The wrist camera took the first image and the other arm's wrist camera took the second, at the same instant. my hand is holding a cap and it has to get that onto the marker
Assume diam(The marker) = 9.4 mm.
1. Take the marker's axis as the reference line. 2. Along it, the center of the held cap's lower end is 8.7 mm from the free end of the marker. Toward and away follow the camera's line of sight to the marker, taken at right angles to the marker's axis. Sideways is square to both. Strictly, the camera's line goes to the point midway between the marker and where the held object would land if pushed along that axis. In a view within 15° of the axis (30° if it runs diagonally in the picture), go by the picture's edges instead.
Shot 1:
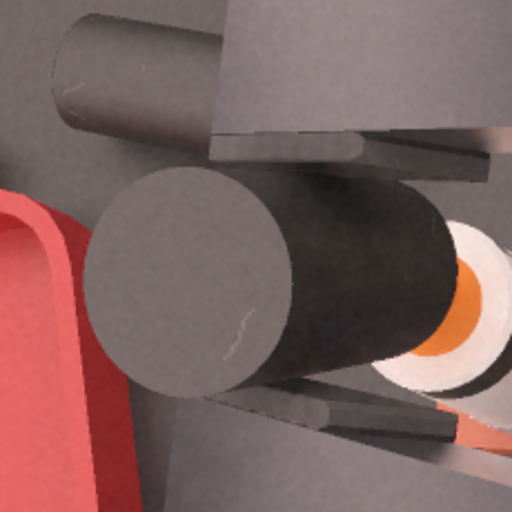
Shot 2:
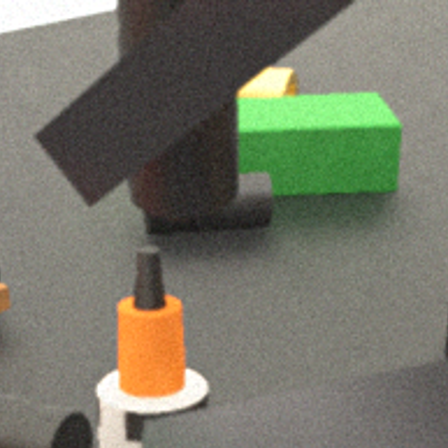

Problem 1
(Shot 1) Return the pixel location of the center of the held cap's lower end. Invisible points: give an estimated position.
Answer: (370, 268)
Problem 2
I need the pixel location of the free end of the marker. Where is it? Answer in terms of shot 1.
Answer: (347, 257)
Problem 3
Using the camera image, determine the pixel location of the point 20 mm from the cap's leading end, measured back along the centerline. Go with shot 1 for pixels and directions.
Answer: (264, 276)
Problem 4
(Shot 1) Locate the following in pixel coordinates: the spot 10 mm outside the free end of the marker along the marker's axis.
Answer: (295, 228)
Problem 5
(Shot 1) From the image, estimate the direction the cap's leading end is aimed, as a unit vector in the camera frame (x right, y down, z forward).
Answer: [0.42, 0.00, 0.91]
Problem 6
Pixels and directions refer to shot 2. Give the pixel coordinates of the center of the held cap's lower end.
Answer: (183, 191)
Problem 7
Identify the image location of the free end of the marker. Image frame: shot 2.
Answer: (148, 249)
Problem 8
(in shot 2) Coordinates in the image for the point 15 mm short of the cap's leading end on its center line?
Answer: (179, 73)
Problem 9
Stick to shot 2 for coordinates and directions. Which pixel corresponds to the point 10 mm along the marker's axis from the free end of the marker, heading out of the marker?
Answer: (145, 171)
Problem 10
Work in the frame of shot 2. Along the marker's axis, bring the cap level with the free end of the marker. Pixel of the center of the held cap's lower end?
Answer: (184, 260)
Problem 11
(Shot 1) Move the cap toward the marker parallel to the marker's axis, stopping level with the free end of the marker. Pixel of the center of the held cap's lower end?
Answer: (413, 292)
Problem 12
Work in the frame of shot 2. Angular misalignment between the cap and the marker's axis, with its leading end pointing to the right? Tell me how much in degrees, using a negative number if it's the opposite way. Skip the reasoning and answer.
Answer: 1.6
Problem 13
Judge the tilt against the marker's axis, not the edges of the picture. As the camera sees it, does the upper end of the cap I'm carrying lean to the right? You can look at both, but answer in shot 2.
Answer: No
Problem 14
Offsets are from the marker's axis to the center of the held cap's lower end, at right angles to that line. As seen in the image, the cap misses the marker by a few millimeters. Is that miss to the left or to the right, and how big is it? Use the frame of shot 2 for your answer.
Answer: To the right, 4.7 mm
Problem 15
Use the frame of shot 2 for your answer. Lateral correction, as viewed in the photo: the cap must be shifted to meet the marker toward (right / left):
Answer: Left
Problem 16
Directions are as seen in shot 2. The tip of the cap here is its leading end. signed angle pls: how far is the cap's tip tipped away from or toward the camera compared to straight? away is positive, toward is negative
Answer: +13.9°
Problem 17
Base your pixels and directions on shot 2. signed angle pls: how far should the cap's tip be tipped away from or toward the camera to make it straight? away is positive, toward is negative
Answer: -13.9°
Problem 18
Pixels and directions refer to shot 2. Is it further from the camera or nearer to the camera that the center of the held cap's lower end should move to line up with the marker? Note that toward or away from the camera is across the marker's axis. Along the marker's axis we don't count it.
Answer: Further
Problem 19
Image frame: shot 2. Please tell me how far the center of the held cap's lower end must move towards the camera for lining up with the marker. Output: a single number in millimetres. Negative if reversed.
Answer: -4.5
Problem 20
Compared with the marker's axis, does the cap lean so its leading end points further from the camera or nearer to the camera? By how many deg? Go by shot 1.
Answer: 8.7 degrees further
